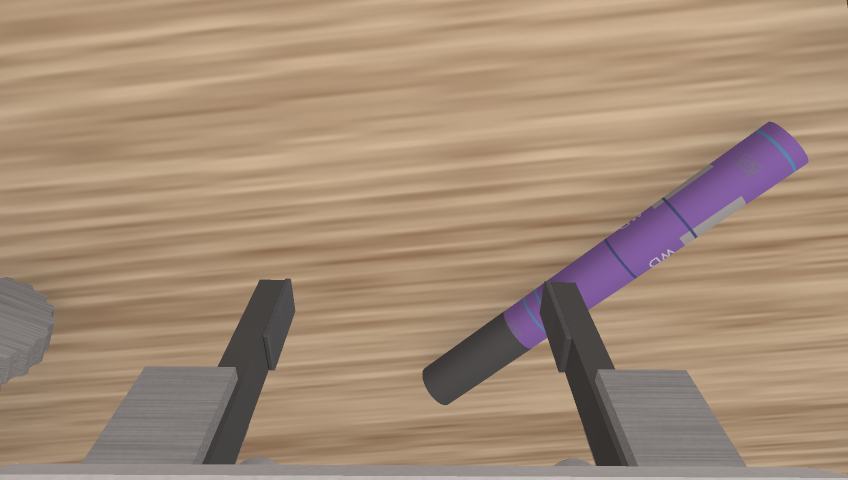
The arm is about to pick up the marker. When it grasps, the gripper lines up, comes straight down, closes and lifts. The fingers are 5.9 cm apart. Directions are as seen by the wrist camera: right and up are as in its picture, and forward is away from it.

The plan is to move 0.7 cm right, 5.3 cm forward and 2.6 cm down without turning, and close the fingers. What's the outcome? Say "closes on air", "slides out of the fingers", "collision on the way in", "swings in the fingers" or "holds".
closes on air
